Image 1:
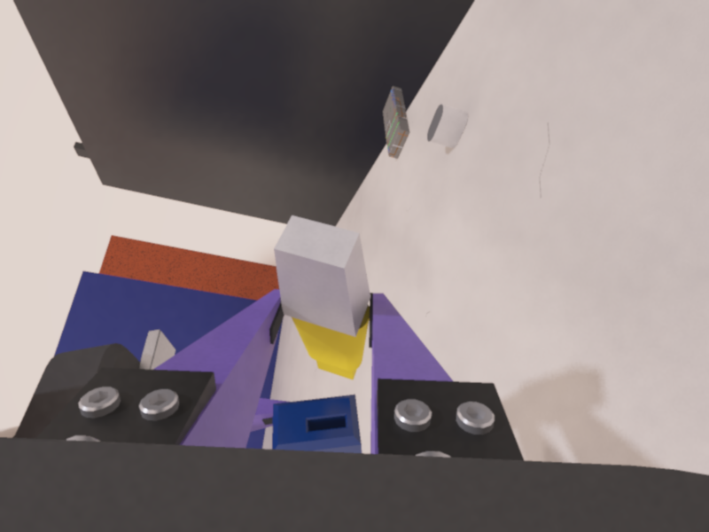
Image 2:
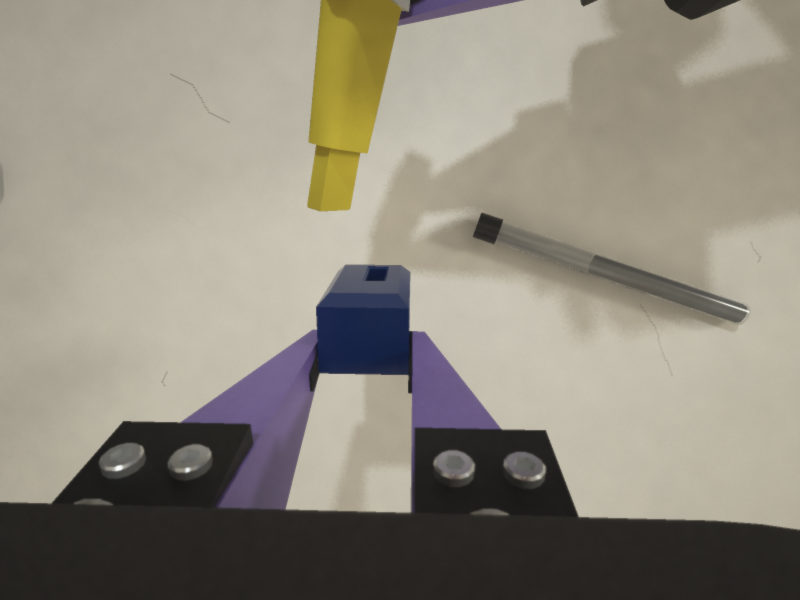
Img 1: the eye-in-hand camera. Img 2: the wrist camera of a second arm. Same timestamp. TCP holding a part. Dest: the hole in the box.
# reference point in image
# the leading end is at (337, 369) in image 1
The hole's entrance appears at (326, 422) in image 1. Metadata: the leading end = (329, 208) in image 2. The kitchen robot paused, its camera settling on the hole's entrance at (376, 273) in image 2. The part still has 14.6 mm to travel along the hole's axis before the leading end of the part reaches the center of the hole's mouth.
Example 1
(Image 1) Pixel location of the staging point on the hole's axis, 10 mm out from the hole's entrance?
(324, 409)
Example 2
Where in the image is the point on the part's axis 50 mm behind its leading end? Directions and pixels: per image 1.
(326, 300)
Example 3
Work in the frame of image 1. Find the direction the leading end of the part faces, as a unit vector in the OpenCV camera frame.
[0.02, 0.55, 0.83]
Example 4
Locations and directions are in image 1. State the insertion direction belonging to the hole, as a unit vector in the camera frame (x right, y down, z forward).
[0.04, 0.71, 0.71]
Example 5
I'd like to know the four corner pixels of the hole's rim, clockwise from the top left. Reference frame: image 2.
(369, 266), (386, 266), (383, 280), (364, 280)
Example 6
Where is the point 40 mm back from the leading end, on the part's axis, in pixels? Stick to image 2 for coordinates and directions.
(358, 30)
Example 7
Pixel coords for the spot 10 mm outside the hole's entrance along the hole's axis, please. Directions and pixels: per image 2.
(375, 232)
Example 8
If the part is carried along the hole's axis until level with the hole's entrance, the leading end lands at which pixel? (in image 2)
(331, 267)
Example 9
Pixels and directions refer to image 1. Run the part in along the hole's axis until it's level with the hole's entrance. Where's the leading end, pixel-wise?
(340, 390)
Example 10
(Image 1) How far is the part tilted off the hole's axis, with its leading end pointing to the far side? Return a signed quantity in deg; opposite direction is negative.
+11
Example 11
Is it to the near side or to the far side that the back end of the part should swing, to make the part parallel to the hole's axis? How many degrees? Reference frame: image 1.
far side, 11 deg
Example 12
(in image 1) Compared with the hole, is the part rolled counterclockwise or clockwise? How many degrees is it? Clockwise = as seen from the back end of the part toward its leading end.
clockwise, 26 deg
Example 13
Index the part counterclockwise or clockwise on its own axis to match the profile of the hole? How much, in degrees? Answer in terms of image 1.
counterclockwise, 26 deg
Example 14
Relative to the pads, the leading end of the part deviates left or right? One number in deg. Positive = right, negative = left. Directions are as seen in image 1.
+1
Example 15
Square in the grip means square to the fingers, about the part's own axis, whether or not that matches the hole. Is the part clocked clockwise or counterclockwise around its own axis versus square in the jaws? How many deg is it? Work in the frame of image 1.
clockwise, 17 deg
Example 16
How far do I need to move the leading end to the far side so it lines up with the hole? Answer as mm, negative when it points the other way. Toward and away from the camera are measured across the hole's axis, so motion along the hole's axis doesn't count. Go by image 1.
-11.5
